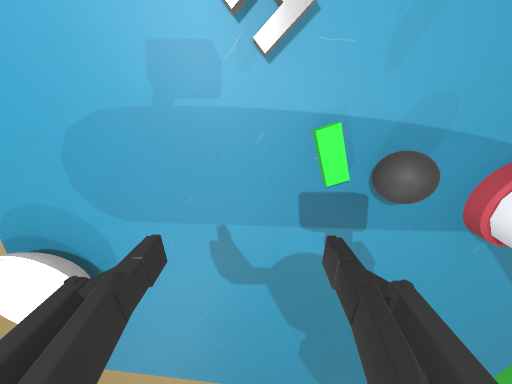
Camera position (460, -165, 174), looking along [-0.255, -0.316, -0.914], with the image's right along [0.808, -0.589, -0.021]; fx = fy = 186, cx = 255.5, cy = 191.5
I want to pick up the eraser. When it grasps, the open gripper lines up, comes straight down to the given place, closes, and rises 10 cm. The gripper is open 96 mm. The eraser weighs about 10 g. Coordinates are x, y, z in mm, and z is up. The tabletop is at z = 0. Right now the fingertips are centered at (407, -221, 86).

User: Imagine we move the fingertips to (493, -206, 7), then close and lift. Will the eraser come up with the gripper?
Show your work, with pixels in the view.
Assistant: Open fingertips: (263, 127) and (378, 126)
Their height above the table: 7 mm
Way in: clear.
The fingers overlap it by 4 mm from their tips.
Width at the pads: 24 mm
Once gripped, the pads press on it about 15° from head-on.
Weight: about 10 g
Center of mass: (331, 155), 22 mm horizontally from the middle of where it's gripped
The pads can hold that.
Answer: Yes

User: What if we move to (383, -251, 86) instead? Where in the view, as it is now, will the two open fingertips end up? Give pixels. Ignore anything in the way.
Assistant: (173, 292) and (312, 294)

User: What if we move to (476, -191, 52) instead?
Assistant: (229, 131) and (384, 130)

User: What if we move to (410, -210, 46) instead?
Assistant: (180, 202) and (304, 202)

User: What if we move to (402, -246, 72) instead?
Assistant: (193, 260) and (327, 262)

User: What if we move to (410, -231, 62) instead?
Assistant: (191, 232) and (322, 233)

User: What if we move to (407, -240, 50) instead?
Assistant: (202, 233) and (321, 234)

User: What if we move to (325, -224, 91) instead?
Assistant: (82, 310) and (220, 312)
